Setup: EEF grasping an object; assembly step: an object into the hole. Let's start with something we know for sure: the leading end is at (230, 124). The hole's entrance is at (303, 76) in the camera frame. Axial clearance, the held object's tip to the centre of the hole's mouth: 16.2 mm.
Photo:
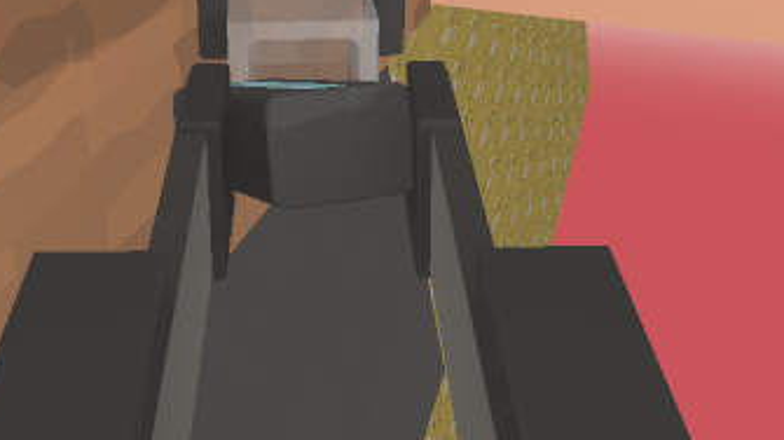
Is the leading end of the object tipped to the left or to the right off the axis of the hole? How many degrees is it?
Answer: left, 17°

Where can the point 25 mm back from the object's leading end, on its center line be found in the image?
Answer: (267, 130)

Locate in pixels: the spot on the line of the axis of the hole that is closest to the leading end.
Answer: (307, 112)

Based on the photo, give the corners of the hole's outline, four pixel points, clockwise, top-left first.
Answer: (246, 40), (359, 37), (358, 111), (248, 114)

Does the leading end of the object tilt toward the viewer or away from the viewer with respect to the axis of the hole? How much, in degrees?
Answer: away, 25°

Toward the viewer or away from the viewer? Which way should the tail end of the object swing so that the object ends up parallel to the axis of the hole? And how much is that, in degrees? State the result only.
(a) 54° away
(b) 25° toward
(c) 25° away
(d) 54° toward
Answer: c

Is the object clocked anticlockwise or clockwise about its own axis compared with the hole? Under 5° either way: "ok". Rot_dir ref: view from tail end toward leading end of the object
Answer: ok

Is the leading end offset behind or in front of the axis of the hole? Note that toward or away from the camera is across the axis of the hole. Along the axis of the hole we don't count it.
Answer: behind

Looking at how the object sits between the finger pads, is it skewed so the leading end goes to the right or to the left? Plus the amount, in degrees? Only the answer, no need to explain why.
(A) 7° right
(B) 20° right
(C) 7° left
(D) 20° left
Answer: D

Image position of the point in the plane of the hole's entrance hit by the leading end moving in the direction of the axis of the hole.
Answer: (231, 87)

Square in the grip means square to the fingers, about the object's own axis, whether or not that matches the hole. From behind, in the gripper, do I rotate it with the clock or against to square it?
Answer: with

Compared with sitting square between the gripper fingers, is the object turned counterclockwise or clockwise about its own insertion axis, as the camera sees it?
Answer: Counterclockwise

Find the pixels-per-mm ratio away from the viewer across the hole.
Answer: 4.2
